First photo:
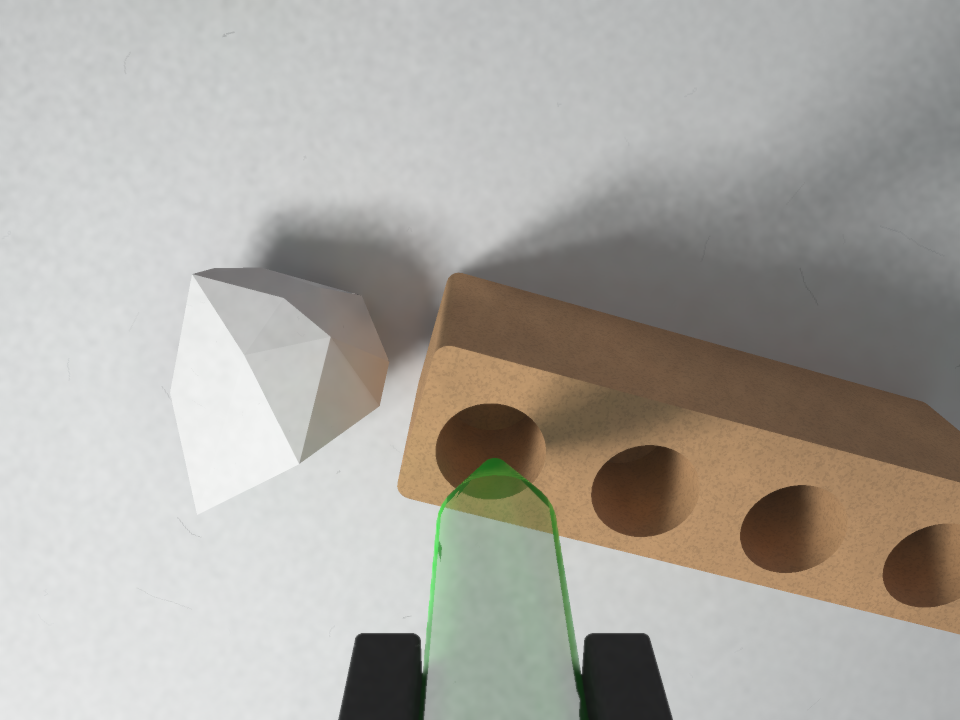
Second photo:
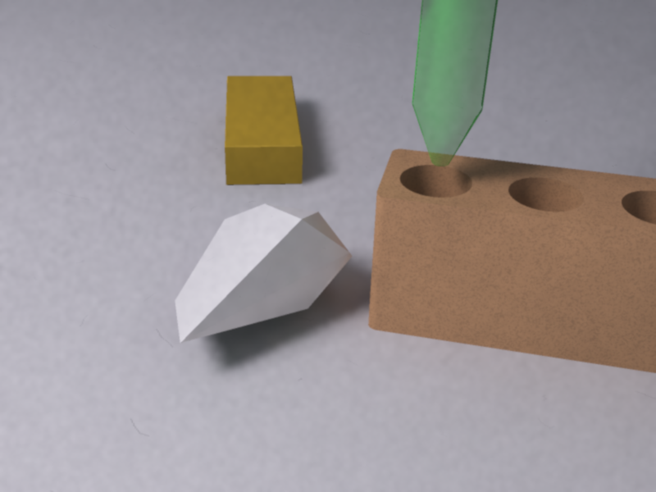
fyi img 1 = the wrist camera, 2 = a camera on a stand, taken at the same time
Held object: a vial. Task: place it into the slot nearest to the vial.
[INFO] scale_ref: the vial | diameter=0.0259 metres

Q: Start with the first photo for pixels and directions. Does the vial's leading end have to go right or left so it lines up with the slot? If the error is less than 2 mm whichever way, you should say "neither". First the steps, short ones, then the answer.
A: Tip at [494, 469], slot at [490, 452]
Gap along the axis ≈ 7.6 mm
Pushed straight in, it lands at [494, 453]
Its miss has a component of 3.7 px right
Scale that way ≈ 3.96 px/mm
Offset = 3.7 / 3.96 = 0.9 mm
Answer: neither

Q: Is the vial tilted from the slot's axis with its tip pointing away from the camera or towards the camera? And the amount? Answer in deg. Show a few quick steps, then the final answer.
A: If it were straight, the vial would be seen about 32° from end-on
It's seen about 32° from end-on
Its rear end leans 32 - 32 = 0°
Answer: 0 degrees
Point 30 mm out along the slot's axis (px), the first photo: [490, 523]
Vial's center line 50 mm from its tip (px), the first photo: [499, 615]
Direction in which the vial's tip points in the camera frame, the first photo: [0.00, -0.39, 0.92]
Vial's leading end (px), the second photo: [440, 162]
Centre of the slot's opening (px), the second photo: [435, 180]
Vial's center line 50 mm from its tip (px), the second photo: [455, 33]
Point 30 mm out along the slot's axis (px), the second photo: [443, 107]
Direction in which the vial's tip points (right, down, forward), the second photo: [-0.04, 0.86, 0.52]
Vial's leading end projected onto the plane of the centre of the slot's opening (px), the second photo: [438, 180]
